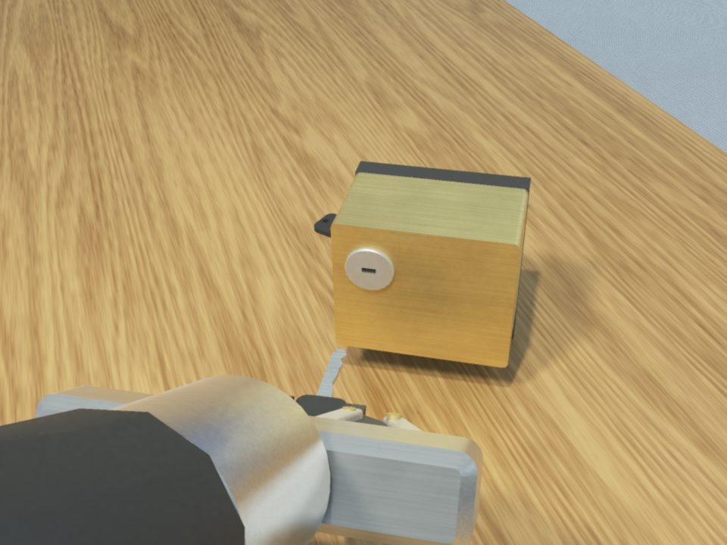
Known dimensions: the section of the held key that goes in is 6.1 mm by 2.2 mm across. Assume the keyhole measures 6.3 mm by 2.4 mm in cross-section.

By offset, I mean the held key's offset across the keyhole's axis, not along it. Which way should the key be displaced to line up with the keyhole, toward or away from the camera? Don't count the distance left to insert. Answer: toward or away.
toward
